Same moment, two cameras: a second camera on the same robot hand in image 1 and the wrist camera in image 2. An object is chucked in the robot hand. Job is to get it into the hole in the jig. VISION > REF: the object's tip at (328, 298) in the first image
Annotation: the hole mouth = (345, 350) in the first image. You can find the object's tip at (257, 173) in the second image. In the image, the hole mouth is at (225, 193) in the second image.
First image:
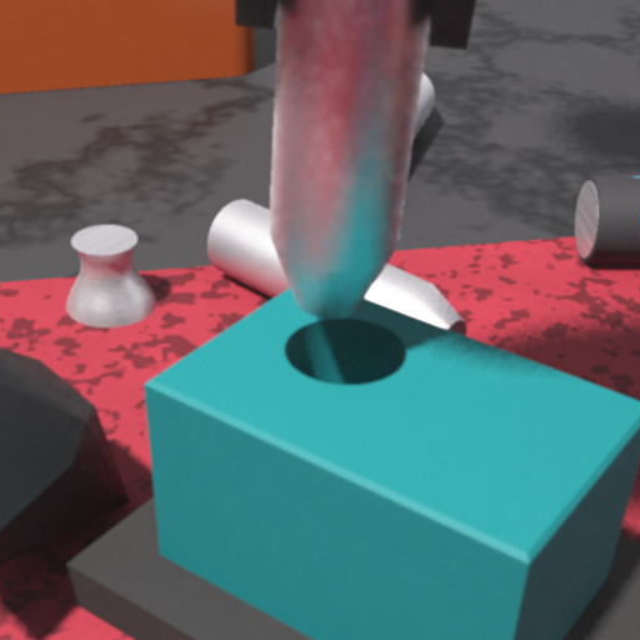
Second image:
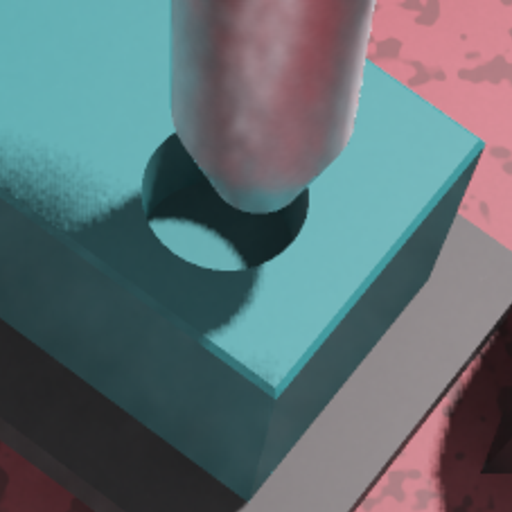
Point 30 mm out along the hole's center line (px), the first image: (355, 155)
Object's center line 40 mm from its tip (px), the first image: (353, 21)
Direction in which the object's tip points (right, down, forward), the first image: [-0.08, 0.71, 0.70]
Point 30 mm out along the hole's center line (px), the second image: (249, 25)
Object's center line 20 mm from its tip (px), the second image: (268, 42)
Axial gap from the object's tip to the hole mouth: 8 mm
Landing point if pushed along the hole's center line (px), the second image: (251, 210)
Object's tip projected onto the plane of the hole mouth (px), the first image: (326, 343)
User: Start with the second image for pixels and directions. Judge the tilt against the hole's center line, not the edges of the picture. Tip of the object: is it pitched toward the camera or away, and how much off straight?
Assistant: Toward, 5°
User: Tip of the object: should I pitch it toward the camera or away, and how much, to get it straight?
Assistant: Away, 5°
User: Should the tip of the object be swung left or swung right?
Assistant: It should be swung left.
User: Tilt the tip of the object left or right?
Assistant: Left
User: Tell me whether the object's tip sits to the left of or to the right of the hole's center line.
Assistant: Right
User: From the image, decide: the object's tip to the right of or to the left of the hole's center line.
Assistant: Right
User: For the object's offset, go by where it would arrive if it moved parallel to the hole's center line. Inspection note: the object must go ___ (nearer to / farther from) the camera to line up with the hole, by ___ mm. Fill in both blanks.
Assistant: Farther from, 1 mm
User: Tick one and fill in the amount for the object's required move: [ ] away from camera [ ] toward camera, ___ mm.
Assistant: Away from camera, 1 mm
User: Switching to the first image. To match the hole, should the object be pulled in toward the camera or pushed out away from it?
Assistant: Pulled in
